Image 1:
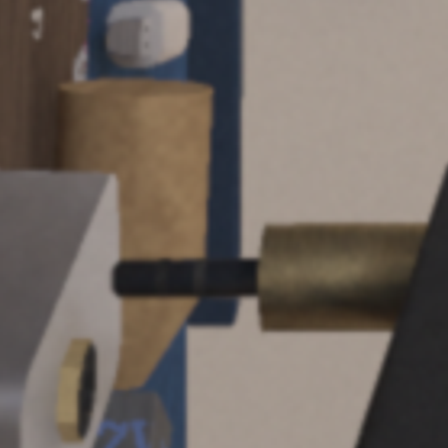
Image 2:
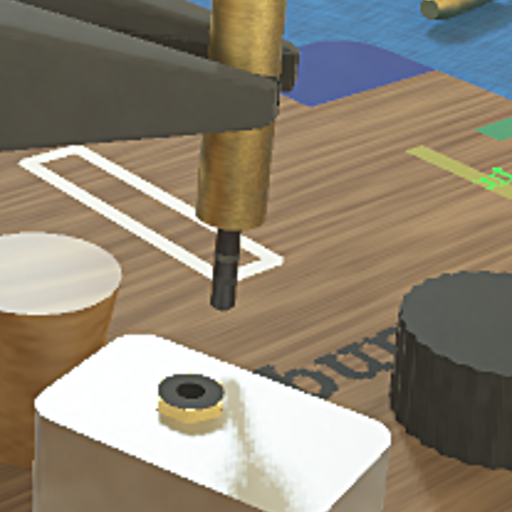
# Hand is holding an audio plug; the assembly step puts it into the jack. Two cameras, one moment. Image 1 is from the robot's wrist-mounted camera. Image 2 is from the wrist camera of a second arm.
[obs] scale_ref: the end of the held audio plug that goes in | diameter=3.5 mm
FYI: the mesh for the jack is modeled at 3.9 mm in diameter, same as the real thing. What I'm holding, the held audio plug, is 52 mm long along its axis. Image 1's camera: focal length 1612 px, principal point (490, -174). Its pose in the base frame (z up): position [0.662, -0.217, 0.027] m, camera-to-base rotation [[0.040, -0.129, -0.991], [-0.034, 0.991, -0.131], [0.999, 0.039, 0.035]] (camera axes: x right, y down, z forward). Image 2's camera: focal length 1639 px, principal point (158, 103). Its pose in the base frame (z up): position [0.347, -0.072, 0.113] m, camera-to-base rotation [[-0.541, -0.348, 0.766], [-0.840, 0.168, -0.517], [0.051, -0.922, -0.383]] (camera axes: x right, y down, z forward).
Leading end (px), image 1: (113, 278)
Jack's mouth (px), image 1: (87, 390)
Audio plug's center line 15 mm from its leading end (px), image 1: (275, 277)
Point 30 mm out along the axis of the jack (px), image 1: (392, 398)
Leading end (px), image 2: (222, 307)
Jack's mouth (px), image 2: (190, 391)
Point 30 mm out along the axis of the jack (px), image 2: (204, 186)
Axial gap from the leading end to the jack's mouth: 4 mm
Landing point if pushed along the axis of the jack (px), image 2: (220, 331)
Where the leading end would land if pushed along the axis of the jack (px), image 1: (71, 277)
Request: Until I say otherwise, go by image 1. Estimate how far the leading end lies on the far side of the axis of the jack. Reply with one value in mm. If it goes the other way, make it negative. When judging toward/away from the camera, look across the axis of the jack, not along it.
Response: -13
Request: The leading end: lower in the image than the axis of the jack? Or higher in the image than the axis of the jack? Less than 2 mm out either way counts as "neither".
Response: Higher
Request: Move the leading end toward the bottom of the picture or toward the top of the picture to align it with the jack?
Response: Down
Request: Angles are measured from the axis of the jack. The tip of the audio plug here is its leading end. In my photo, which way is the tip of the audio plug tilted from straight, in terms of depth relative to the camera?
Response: Away from the camera
